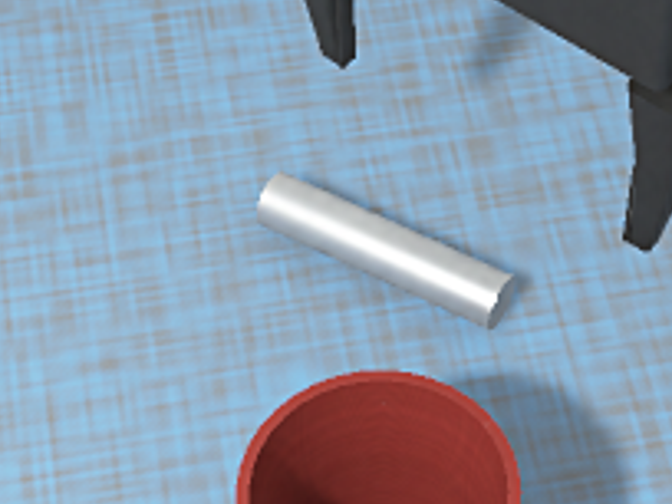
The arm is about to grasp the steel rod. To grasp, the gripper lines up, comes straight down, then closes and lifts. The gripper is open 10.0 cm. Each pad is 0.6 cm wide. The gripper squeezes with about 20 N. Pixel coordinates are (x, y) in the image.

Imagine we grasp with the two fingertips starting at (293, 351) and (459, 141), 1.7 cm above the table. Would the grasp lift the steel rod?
No
